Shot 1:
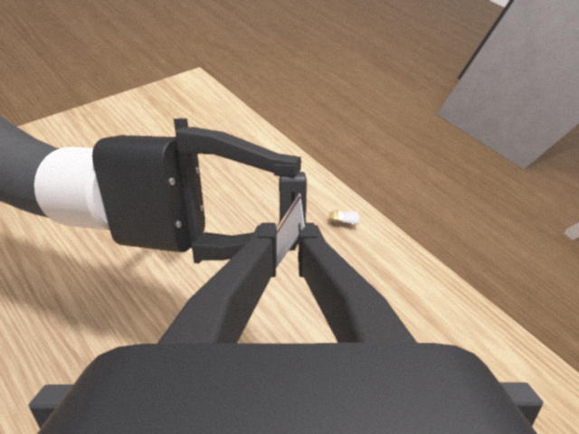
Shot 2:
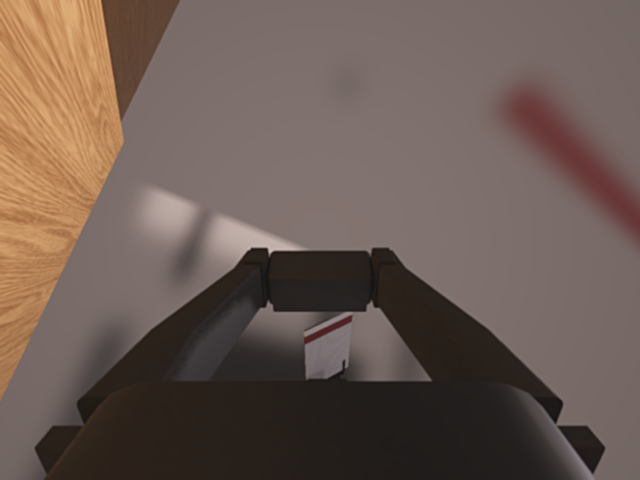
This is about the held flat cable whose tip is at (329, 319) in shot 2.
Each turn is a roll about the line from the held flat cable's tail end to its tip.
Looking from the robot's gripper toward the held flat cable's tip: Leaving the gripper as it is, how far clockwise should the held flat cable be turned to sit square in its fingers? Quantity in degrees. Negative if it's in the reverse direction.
-31
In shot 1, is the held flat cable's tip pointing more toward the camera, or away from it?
Away
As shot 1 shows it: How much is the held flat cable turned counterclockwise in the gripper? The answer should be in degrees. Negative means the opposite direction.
-31
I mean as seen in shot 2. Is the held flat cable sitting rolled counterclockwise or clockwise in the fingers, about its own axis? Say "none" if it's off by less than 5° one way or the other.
Counterclockwise
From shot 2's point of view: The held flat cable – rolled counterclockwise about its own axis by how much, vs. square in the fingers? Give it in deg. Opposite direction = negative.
31
